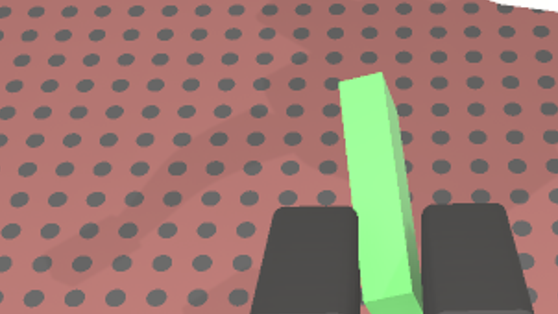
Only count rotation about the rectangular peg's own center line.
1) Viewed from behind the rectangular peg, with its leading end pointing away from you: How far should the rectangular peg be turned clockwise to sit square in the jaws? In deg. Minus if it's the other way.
13
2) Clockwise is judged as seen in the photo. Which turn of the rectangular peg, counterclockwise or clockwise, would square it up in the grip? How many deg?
clockwise, 13°
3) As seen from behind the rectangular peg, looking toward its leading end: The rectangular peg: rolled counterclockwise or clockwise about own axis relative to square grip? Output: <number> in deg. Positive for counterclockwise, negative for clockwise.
13
